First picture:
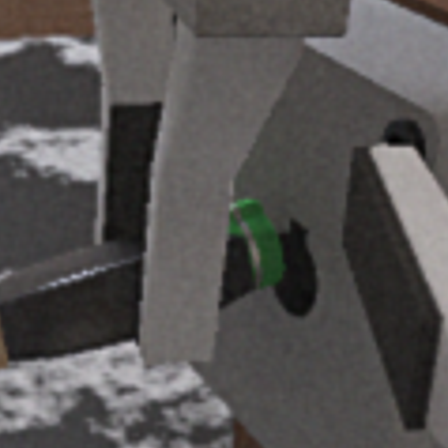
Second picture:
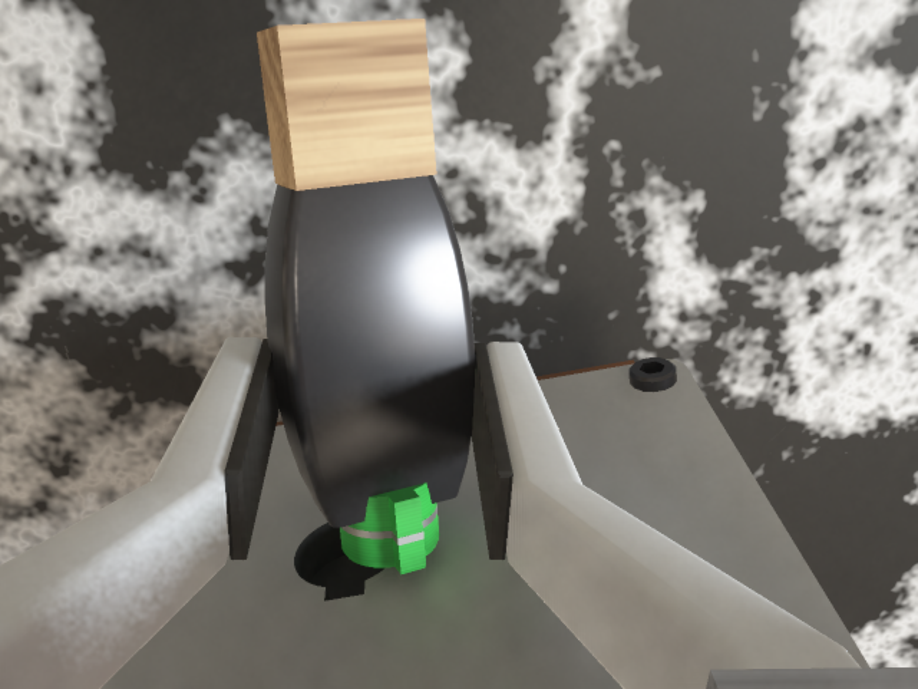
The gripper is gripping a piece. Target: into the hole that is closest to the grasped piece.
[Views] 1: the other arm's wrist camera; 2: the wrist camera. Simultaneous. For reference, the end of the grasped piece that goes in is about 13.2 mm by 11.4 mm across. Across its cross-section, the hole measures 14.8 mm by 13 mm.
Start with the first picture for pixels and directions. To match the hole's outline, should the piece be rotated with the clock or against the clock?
with
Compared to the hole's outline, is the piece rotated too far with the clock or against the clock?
against
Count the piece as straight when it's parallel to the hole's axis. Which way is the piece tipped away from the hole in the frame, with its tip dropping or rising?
rising
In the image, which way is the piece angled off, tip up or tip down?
Tip up
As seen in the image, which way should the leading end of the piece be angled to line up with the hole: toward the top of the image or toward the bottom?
bottom
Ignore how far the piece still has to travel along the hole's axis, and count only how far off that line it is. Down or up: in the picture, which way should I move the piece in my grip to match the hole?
down
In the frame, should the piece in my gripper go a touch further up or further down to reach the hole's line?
down
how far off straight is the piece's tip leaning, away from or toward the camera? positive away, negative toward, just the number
-10°
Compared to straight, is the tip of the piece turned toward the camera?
Yes
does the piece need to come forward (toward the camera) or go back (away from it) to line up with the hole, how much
forward, 3.7 mm
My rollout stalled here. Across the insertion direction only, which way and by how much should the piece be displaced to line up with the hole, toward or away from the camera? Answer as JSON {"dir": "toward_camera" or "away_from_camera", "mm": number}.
{"dir": "toward_camera", "mm": 3.7}
